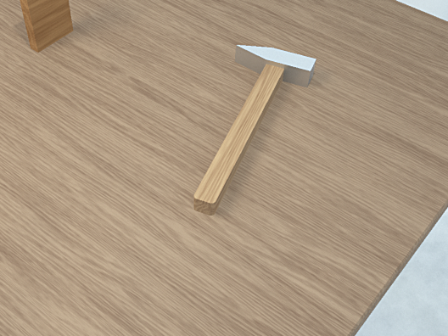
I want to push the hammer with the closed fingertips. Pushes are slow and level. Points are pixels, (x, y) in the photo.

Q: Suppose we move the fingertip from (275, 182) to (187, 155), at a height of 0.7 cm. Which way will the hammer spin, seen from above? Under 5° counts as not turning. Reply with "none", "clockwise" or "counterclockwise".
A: clockwise
